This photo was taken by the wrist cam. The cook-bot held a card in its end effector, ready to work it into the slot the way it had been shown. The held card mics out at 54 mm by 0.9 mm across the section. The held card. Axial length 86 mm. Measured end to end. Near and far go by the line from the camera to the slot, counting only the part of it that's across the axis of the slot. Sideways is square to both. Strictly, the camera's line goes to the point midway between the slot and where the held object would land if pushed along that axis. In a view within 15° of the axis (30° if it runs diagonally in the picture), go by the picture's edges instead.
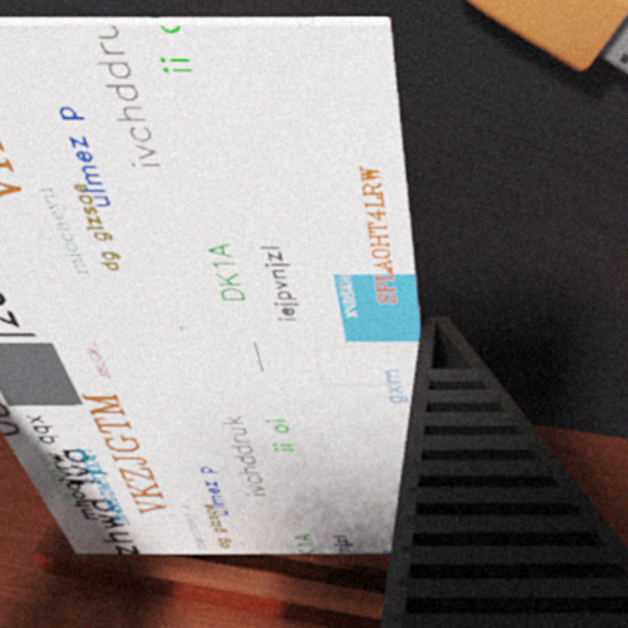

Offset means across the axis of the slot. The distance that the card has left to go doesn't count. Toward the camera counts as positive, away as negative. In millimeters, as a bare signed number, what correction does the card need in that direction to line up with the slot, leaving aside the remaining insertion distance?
-1.1

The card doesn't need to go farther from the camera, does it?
Yes, it does.

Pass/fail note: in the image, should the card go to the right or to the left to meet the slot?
To the left

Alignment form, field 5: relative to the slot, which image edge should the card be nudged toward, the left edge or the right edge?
Left edge

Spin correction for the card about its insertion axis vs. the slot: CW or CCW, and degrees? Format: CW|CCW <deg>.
CW 12

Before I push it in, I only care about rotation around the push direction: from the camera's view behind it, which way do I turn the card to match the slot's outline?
Clockwise

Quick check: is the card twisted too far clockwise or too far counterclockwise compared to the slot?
counterclockwise
